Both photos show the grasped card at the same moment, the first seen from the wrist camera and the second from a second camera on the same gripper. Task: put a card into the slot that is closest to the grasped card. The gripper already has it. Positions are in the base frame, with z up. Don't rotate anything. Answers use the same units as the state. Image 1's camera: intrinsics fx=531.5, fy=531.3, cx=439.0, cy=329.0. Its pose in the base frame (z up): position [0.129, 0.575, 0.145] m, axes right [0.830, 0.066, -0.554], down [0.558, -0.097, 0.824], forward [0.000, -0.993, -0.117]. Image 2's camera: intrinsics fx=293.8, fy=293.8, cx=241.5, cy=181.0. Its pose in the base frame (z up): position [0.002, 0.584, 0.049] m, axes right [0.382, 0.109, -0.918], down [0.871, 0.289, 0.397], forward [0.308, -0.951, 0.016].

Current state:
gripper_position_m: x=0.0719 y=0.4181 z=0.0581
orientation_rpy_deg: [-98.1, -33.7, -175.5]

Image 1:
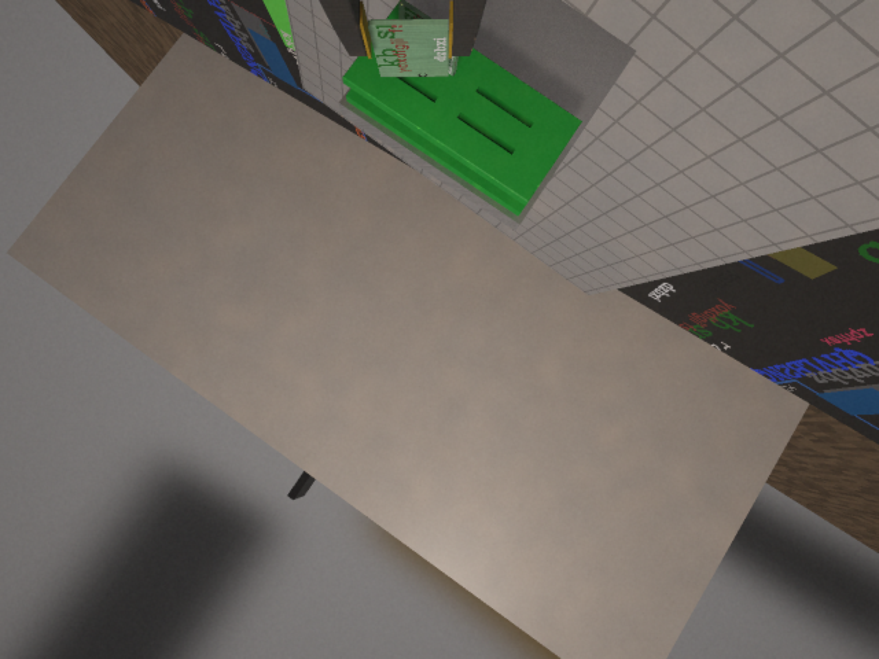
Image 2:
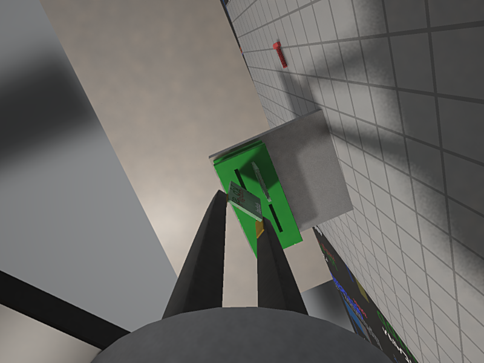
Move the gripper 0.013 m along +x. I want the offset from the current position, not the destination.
x=0.0130 y=0.0000 z=0.0000
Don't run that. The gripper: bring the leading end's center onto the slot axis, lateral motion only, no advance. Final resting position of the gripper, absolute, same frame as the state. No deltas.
x=0.0695 y=0.4181 z=0.0581
